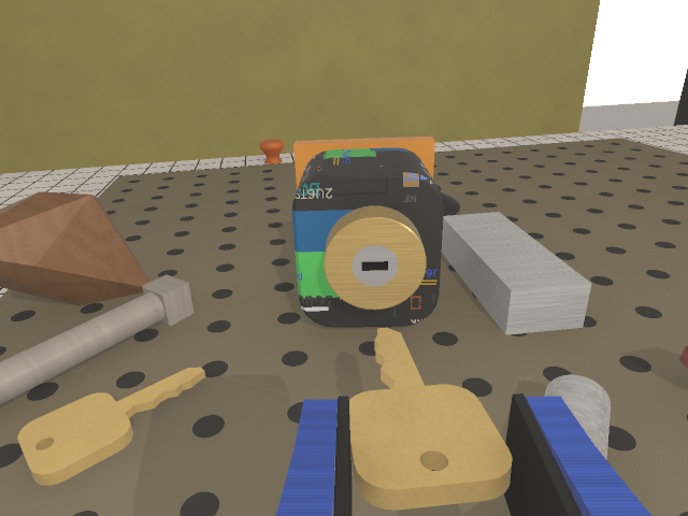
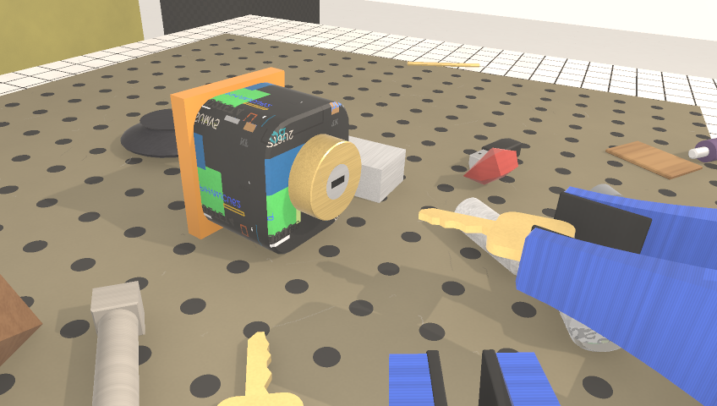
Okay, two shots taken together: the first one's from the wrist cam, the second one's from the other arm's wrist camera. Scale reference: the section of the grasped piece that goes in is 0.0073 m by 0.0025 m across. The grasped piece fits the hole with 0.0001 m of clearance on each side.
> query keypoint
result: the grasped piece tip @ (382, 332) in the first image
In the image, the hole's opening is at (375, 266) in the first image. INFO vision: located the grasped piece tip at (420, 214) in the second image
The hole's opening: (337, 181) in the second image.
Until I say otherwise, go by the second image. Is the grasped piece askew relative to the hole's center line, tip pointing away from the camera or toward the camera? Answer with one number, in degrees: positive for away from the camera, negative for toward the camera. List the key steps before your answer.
Tip at (420, 214)
30 mm back along its center line: (512, 233)
If it were straight, that would be at (507, 246)
The difference has a component of 1.2 px away from the camera
At about 0.79 px/mm, that's 1.2 / 0.79 = 1.5 mm
Its rear end leans asin(1.5 / 30) = 3° that way, so its tip points toward the camera
=> -3
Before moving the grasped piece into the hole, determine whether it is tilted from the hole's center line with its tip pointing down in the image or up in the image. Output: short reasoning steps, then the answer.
Tip at (420, 214)
30 mm back along its center line: (512, 233)
If it were straight, that would be at (507, 246)
The difference has a component of 13.9 px up in the image
At about 3.34 px/mm, that's 13.9 / 3.34 = 4.2 mm
Its rear end leans asin(4.2 / 30) = 8° that way, so its tip points down in the image
=> down
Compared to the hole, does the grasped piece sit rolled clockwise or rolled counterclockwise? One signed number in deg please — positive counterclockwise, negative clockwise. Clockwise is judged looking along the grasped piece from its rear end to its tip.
0
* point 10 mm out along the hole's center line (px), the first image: (376, 281)
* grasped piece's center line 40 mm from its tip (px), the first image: (429, 459)
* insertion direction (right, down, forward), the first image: [0.03, -0.42, 0.91]
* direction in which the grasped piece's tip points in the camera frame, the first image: [-0.09, -0.33, 0.94]
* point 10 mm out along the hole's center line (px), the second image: (360, 190)
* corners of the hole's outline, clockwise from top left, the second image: (331, 181), (344, 174), (344, 181), (331, 189)
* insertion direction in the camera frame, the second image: [-0.81, -0.31, 0.49]
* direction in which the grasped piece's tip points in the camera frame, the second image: [-0.88, -0.19, 0.44]
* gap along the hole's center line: 33.7 mm
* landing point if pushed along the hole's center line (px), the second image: (338, 183)
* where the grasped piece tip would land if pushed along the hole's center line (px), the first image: (375, 268)
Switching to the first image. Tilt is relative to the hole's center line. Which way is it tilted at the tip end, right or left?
left
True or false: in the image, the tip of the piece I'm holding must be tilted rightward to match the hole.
True
